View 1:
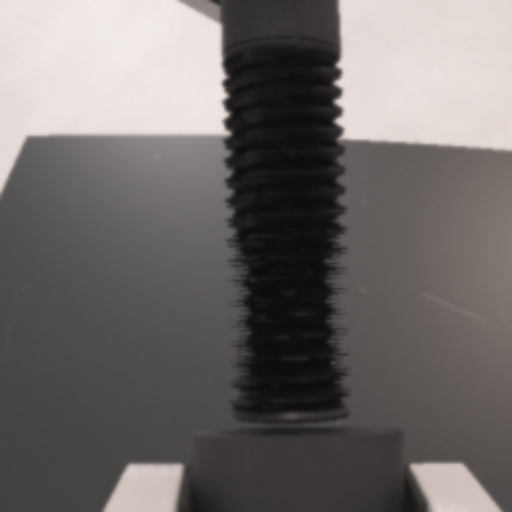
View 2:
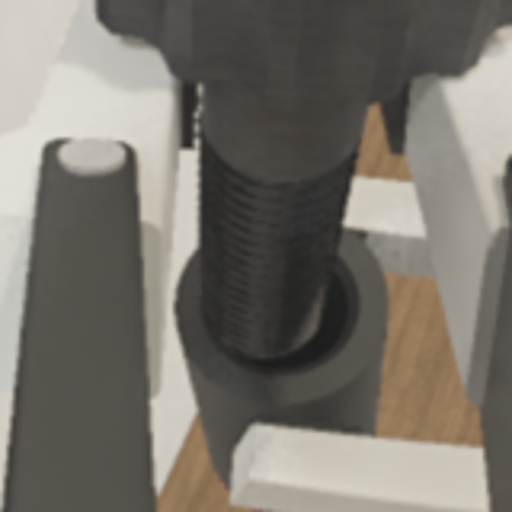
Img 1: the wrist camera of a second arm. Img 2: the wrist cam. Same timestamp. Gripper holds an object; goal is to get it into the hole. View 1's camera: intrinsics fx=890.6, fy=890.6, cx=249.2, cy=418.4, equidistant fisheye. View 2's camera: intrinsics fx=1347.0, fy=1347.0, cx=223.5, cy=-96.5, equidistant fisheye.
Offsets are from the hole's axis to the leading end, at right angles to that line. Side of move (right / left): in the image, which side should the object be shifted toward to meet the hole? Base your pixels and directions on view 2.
Right

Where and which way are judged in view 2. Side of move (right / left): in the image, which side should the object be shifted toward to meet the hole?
Right

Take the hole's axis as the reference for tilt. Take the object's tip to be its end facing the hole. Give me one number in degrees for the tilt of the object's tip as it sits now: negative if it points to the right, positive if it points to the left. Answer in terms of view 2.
+4.8°
